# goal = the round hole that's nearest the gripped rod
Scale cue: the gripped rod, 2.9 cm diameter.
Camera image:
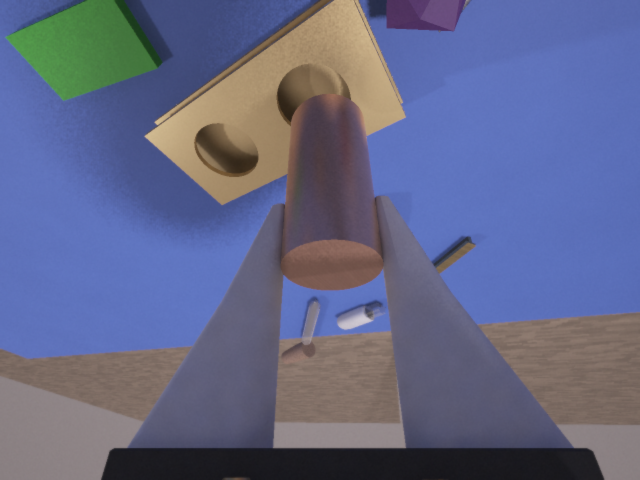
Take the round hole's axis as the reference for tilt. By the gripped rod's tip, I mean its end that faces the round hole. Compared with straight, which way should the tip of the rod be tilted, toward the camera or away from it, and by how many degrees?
Away from the camera, 5°

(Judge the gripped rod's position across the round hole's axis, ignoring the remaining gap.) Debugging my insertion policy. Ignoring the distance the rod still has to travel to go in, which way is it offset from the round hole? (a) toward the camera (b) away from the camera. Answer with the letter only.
a

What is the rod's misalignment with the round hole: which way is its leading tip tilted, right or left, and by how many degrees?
Left, 4 degrees

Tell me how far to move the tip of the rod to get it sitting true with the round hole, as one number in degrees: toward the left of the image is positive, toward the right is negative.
-4°

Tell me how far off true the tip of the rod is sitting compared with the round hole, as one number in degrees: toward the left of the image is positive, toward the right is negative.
4°

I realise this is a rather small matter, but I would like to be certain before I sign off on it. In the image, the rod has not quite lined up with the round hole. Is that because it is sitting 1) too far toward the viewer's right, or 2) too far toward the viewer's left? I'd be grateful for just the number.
1

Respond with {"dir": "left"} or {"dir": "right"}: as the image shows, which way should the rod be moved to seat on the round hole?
{"dir": "left"}

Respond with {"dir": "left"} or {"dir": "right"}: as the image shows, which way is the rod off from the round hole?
{"dir": "right"}
